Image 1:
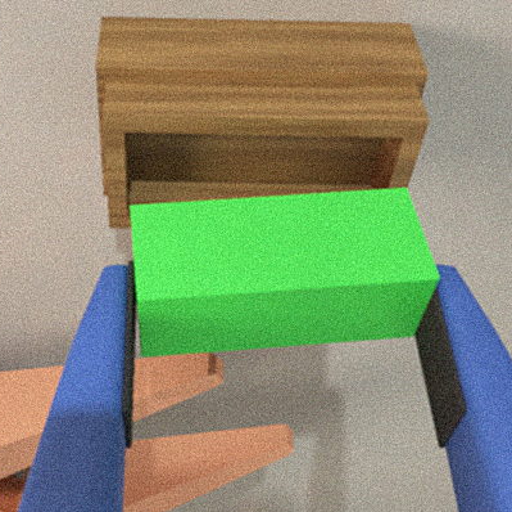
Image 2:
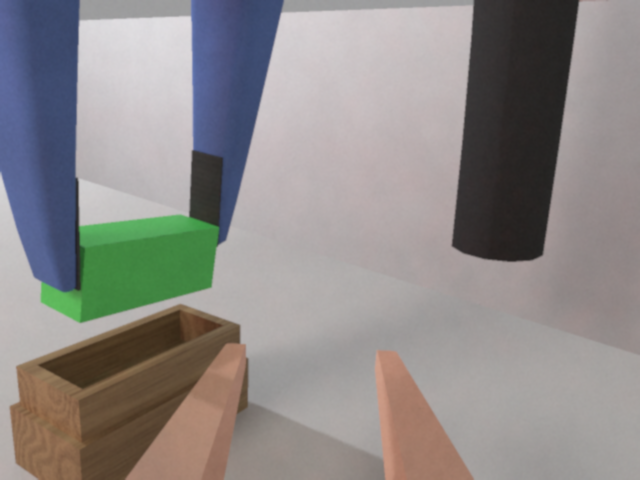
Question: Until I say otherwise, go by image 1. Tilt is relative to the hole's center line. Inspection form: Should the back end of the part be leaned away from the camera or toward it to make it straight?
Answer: The back end should be leaned 5.4° toward the camera.

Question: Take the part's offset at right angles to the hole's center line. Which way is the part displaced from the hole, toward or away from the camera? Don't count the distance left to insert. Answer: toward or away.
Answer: toward

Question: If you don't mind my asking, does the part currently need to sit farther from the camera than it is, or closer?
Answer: farther

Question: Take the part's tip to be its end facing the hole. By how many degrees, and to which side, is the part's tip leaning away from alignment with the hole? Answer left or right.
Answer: 4.3 degrees, left

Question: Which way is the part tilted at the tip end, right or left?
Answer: Left
